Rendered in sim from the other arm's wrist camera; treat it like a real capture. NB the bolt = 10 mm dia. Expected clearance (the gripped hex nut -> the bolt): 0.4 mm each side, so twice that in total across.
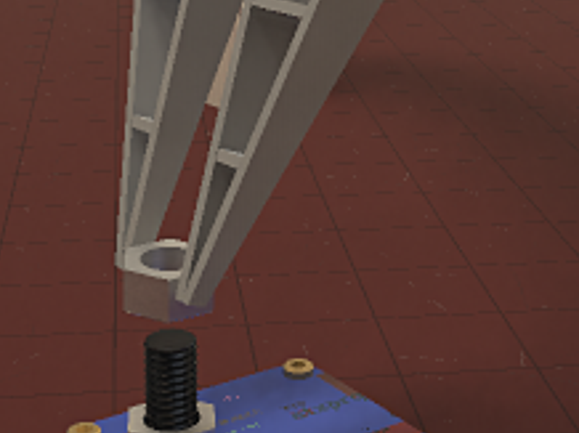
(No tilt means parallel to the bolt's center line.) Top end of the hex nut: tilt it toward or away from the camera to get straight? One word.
away
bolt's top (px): [170, 338]
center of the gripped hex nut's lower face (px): [168, 301]
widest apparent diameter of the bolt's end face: 52 px
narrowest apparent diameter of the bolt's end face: 22 px
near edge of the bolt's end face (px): [170, 349]
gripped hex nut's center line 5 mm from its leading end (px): [169, 276]
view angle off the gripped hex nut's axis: 64°
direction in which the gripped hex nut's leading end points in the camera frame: [-0.05, 0.96, 0.26]
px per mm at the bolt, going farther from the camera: 2.3
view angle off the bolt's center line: 66°
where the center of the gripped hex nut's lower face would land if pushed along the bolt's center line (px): [169, 339]
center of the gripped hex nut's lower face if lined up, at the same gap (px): [170, 301]
